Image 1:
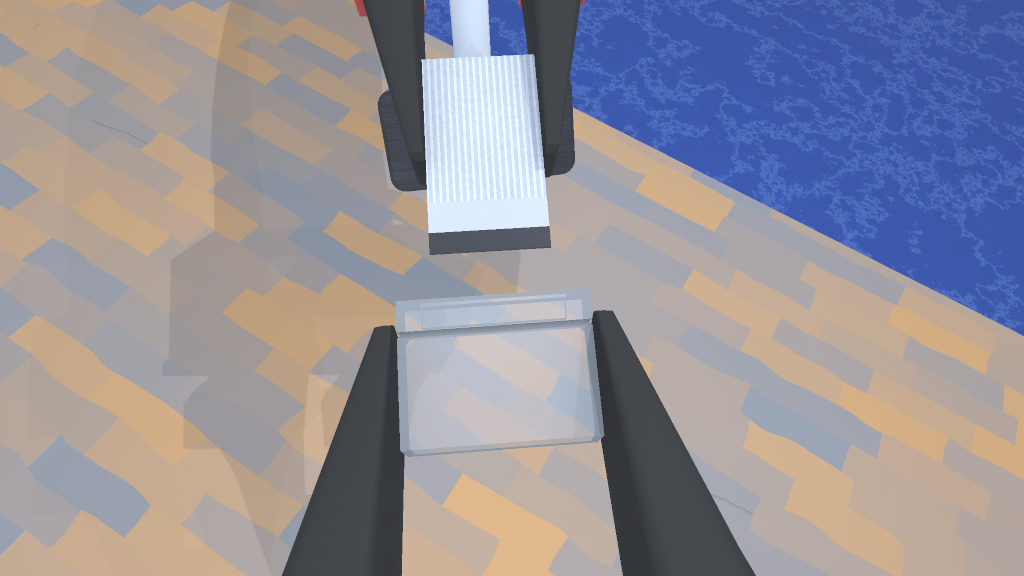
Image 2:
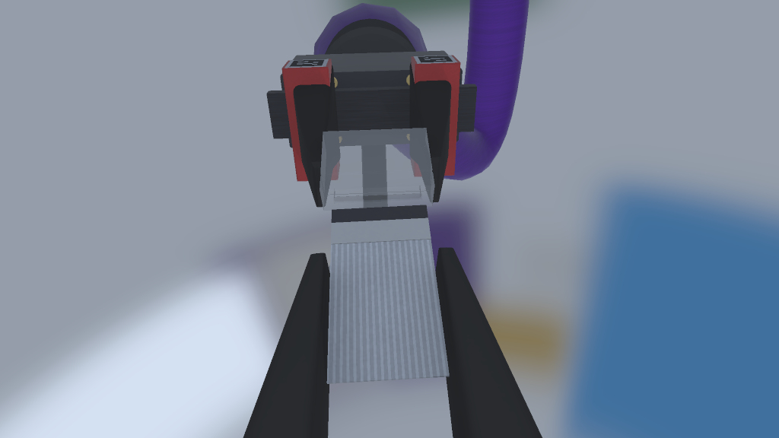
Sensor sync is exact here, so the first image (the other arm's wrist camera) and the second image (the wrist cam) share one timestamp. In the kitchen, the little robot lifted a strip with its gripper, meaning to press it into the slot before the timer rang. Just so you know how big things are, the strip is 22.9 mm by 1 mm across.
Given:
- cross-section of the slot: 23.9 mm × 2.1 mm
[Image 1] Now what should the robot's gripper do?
Shift the strip 0.0101 m toward the viewer. Then guide it straight in.
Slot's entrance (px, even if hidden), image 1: [493, 300]
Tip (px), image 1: [490, 250]
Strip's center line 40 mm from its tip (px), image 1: [478, 62]
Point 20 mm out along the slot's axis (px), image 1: [485, 188]
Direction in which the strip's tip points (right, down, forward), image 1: [0.07, 0.97, -0.22]
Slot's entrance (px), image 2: [377, 198]
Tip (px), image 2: [379, 208]
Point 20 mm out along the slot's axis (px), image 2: [380, 260]
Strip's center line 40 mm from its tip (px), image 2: [388, 374]
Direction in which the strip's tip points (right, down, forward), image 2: [-0.06, -0.80, 0.60]
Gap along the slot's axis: 0.0117 m
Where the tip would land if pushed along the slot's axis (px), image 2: [377, 173]
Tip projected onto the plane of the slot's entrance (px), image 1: [494, 311]
